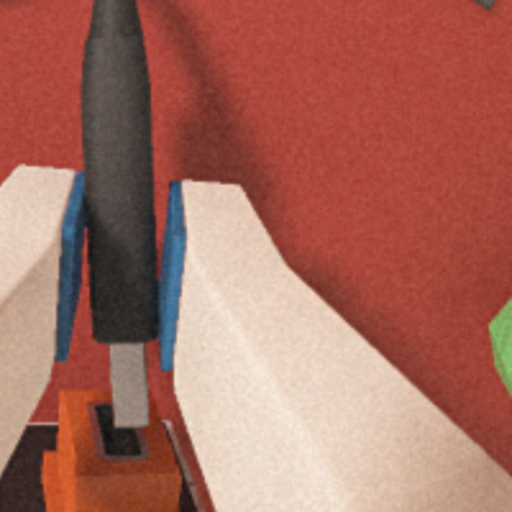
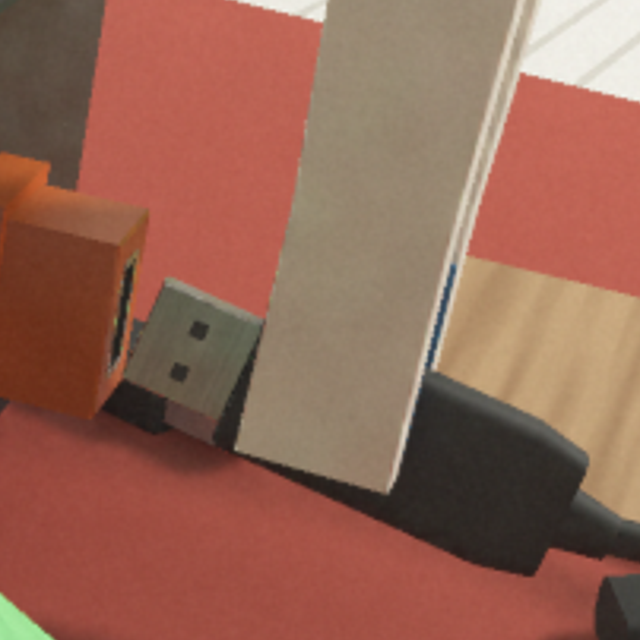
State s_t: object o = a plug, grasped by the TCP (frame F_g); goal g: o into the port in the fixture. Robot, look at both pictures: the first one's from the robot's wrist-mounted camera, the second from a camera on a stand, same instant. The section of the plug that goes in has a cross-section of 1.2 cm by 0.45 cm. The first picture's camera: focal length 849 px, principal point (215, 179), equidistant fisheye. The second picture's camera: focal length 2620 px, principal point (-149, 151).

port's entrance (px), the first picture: (117, 429)
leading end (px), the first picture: (132, 411)
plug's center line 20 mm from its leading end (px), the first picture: (124, 268)
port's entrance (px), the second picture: (122, 314)
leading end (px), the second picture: (143, 326)
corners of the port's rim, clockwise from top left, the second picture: (135, 257), (119, 356), (108, 371), (125, 270)
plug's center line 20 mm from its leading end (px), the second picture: (309, 401)
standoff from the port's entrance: 3.0 mm
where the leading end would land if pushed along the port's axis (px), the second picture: (117, 319)
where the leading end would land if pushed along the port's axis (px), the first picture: (130, 429)
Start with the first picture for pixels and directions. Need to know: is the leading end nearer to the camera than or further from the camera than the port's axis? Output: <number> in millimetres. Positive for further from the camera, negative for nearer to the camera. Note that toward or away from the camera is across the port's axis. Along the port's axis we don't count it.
+0.4
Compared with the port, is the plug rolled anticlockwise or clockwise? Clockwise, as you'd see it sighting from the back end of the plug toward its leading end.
clockwise
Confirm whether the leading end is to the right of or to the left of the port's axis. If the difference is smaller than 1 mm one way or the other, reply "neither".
right
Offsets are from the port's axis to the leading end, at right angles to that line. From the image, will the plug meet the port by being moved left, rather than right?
Yes
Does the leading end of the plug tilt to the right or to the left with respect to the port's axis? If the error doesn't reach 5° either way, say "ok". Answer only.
right
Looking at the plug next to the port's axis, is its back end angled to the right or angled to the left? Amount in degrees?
8° left
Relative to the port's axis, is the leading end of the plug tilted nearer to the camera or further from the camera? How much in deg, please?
13° nearer
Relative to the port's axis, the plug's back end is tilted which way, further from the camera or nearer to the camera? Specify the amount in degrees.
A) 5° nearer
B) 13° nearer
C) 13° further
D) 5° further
C
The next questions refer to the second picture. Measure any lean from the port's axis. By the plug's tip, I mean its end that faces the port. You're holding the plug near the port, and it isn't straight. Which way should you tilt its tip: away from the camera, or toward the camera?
away
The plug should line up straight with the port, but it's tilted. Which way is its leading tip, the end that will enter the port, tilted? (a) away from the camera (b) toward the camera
b
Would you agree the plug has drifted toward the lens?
Yes
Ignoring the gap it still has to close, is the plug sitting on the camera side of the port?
Yes
